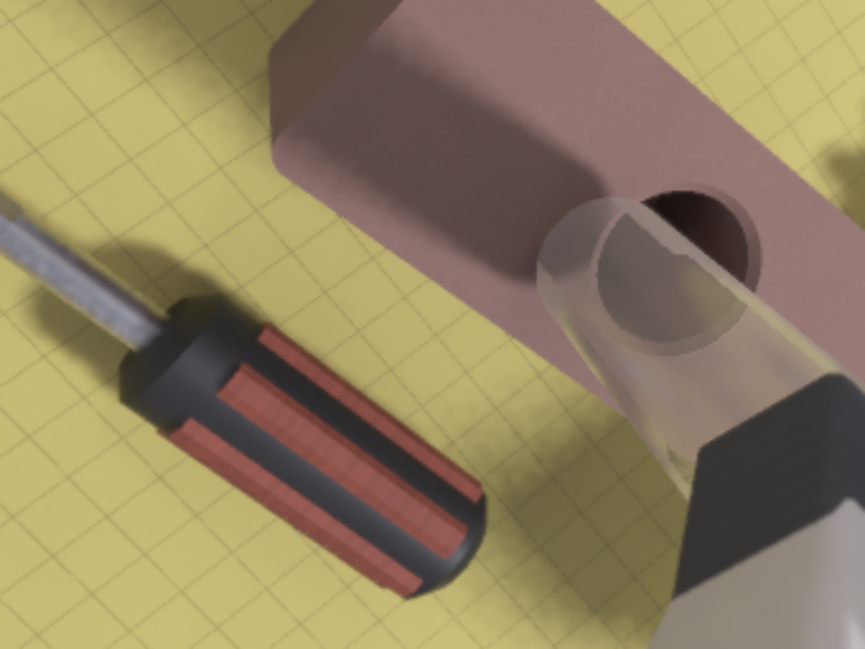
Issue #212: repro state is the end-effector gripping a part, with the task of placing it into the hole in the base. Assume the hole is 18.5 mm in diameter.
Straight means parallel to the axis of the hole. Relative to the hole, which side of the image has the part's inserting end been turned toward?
Left
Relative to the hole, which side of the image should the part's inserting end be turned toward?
Right
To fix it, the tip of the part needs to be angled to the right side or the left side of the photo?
It needs to be angled to the right side.
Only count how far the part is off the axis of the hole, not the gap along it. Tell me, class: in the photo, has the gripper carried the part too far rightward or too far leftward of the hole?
It has carried it too far leftward.
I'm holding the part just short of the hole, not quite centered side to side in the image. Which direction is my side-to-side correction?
Rightward.
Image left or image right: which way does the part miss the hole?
Image left
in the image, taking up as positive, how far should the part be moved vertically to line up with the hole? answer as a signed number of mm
-4.0 mm
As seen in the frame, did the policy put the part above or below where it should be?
Above
